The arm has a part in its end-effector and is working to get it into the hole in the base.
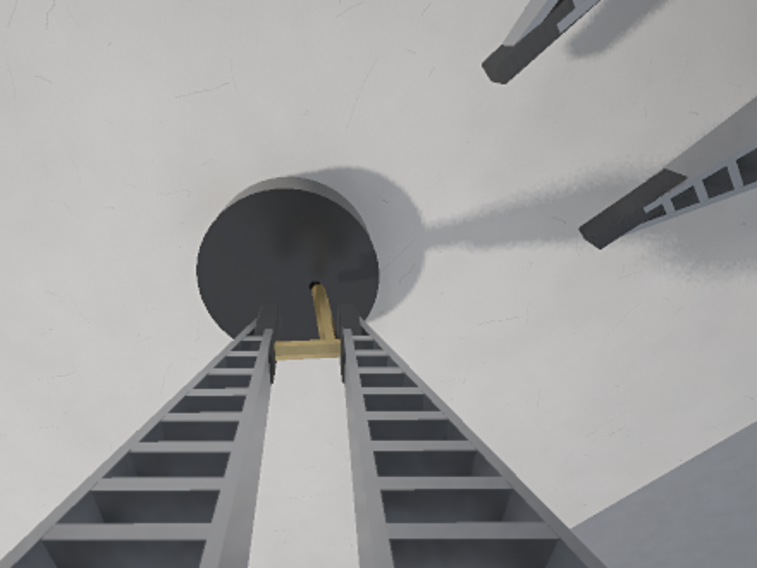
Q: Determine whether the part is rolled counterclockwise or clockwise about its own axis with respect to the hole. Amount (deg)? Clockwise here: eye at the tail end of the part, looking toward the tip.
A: Unclear from this view: somewhere between 20 degrees clockwise and 15 degrees counterclockwise. I'd look again from closer, or from another side.
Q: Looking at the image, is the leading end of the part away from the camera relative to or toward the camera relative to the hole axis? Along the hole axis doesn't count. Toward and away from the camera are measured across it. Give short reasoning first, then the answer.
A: Tip at (318, 289), hole at (315, 286)
Gap along the axis ≈ 9.6 mm
Pushed straight in, it lands at (318, 280)
Its miss has a component of 6.7 px toward the camera
Scale that way ≈ 2.2 px/mm
Offset = 6.7 / 2.2 = 3.0 mm
=> toward
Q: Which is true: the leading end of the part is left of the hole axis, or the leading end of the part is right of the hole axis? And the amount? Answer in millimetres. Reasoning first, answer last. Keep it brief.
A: Tip at (318, 289), hole at (315, 286)
Gap along the axis ≈ 9.6 mm
Pushed straight in, it lands at (318, 280)
Its miss has a component of 3.2 px right
Scale that way ≈ 2.39 px/mm
Offset = 3.2 / 2.39 = 1.3 mm
=> right, 1.3 mm
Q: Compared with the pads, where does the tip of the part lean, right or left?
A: left
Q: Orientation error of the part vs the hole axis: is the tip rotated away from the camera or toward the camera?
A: away
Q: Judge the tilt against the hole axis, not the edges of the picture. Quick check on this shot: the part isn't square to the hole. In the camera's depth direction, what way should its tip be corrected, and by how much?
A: Toward the camera, 3°
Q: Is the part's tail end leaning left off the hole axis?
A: no
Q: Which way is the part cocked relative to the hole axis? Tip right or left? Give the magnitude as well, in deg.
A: left, 4 degrees
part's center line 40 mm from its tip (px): (328, 338)
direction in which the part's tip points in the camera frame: [-0.07, -0.45, 0.89]
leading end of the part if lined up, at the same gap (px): (315, 296)
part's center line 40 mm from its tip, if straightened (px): (319, 344)
